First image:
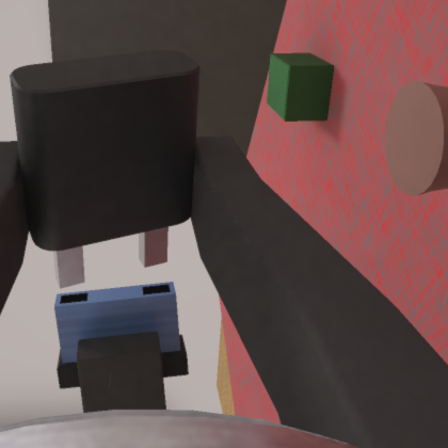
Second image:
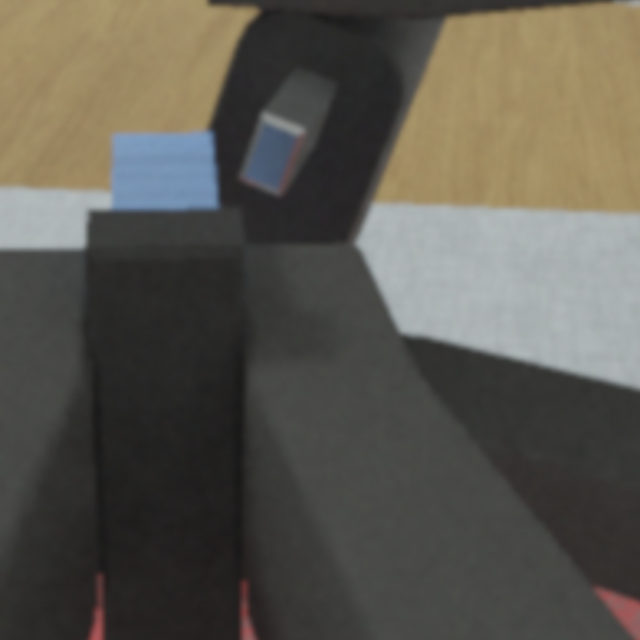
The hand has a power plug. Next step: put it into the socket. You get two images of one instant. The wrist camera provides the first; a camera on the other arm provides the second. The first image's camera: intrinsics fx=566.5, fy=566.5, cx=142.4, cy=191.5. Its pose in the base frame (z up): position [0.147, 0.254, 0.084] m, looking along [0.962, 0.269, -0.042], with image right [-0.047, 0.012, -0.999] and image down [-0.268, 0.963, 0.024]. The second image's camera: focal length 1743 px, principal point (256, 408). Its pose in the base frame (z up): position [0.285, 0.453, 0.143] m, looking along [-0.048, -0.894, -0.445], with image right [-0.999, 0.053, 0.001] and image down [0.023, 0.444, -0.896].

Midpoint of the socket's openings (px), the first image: (115, 293)
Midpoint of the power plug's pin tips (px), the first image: (112, 271)
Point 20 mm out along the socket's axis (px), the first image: (107, 223)
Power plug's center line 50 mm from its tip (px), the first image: (107, 82)
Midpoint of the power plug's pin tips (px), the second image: (230, 268)
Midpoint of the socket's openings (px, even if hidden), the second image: (166, 313)
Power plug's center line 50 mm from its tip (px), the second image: (332, 108)
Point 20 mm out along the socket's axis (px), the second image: (164, 213)
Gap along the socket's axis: 8.9 mm
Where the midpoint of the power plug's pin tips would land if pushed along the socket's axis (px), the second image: (235, 315)
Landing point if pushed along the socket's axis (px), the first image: (116, 303)
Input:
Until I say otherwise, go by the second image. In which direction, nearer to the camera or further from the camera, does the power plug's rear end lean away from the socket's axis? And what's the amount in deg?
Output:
Further, 5°
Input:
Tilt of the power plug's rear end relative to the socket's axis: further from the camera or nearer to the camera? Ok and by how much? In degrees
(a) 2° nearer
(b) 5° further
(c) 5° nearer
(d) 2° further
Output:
b
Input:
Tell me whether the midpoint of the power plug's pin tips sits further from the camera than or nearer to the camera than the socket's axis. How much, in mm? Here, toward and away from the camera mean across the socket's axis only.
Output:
Further, 0.5 mm
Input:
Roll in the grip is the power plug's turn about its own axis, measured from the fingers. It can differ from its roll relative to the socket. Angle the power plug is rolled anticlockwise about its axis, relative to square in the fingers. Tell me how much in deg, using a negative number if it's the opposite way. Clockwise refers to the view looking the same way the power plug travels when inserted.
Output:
+18
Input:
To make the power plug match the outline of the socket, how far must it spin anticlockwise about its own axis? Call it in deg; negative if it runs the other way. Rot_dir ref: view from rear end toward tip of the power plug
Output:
-18
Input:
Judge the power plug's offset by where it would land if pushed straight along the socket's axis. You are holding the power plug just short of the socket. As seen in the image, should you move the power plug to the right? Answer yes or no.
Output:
No
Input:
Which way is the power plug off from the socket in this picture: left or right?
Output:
right
